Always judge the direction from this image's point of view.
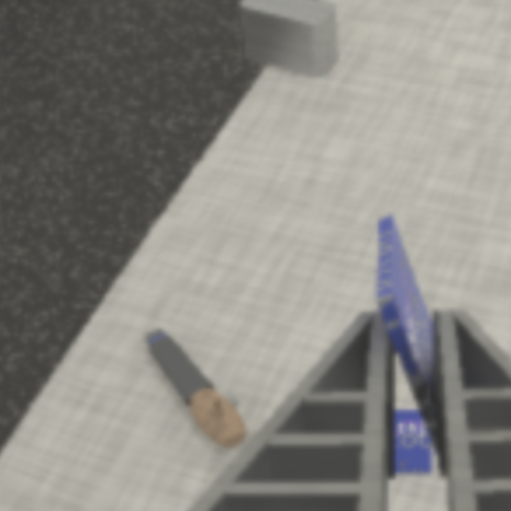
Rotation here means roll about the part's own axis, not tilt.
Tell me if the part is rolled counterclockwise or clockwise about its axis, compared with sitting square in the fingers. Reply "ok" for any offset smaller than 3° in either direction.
counterclockwise
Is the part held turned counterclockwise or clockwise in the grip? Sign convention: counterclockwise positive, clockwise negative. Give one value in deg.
18
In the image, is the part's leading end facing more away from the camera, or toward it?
away
